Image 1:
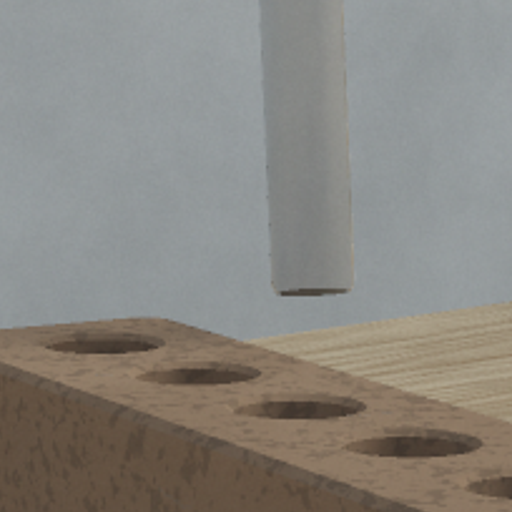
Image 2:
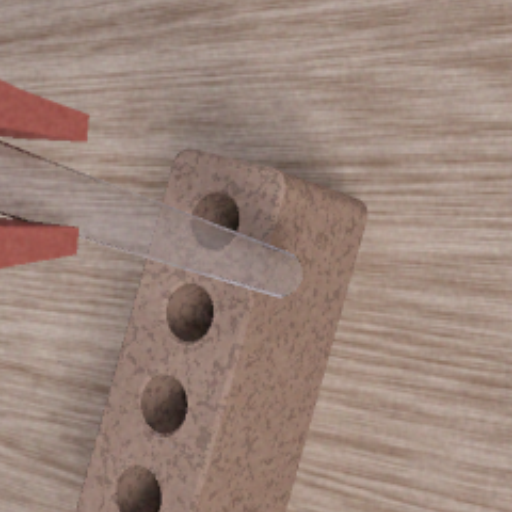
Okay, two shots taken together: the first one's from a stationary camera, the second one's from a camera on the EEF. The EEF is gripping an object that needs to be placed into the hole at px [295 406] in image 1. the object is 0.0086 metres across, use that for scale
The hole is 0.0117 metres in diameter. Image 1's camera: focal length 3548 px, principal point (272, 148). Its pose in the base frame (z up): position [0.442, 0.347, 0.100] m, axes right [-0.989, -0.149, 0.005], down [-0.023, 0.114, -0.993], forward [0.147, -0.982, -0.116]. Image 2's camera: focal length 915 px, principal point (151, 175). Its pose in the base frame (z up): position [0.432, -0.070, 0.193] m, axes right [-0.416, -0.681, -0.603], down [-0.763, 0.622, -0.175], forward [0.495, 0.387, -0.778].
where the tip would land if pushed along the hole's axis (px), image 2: (295, 277)
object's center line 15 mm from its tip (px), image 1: (307, 146)

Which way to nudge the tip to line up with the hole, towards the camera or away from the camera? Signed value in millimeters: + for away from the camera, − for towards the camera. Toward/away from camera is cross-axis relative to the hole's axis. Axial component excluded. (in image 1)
-39.1

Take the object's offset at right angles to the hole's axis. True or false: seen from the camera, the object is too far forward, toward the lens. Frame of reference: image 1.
False
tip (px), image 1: (313, 292)

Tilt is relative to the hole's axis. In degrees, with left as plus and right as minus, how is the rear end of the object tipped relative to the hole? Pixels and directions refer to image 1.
+3°

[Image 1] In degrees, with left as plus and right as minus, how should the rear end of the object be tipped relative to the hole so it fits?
-3°
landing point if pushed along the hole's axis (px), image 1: (313, 334)
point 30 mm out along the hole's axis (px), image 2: (61, 407)
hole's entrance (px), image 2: (161, 403)

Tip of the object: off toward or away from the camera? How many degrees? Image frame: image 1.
Toward, 3°

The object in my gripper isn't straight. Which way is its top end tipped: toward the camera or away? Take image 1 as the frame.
Away from the camera.
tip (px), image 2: (283, 274)
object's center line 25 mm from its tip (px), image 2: (209, 249)
